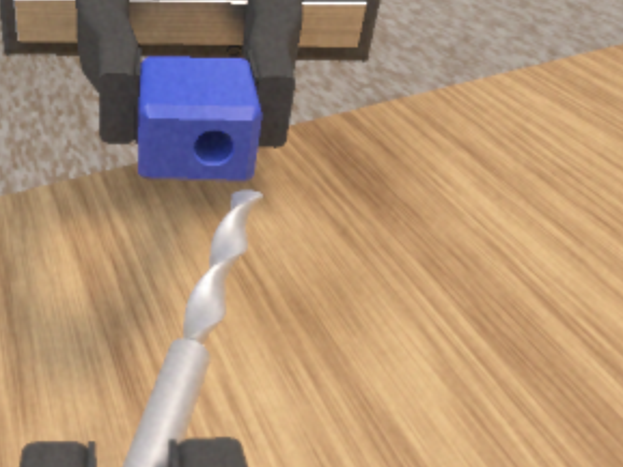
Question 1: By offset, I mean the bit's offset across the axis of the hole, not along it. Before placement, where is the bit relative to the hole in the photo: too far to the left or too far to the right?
It's too far to the right.

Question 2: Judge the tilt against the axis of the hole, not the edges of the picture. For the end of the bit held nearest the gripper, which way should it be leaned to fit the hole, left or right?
right

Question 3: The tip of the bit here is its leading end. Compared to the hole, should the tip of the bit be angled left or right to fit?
Left.

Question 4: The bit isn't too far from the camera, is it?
Yes, it is.

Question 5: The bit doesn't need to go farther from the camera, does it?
No, it doesn't.

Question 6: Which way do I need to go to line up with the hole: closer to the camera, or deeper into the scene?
Closer to the camera.
